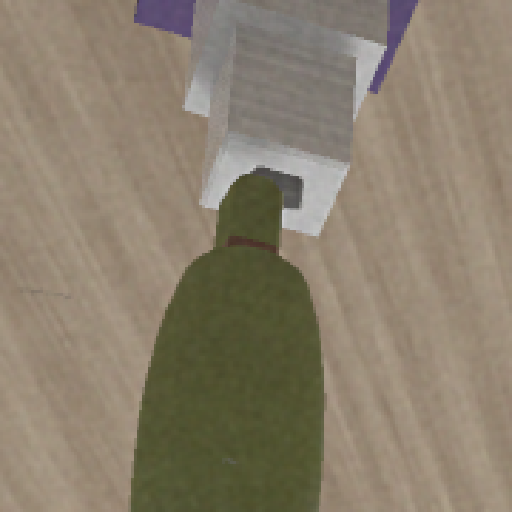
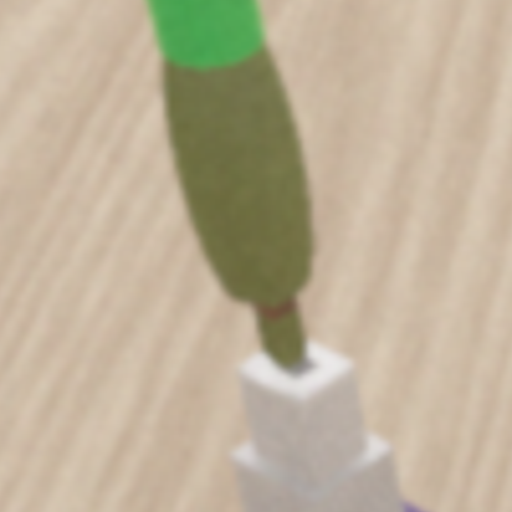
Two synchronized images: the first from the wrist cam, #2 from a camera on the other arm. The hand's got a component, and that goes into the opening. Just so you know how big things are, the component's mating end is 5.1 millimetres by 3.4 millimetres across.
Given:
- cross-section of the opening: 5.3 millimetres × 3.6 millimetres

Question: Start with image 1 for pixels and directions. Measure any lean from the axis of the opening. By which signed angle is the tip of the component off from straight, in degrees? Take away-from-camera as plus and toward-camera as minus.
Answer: +2.5°
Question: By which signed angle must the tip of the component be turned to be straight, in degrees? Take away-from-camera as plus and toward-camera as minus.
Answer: -2.5°
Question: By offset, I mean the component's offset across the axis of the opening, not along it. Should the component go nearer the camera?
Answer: No
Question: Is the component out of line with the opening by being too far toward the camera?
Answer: Yes
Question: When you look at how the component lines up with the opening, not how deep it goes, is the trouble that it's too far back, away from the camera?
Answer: No
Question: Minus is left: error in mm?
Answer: -1.4 mm
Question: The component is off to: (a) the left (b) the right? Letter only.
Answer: a
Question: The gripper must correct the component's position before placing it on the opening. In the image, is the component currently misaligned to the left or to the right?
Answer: To the left
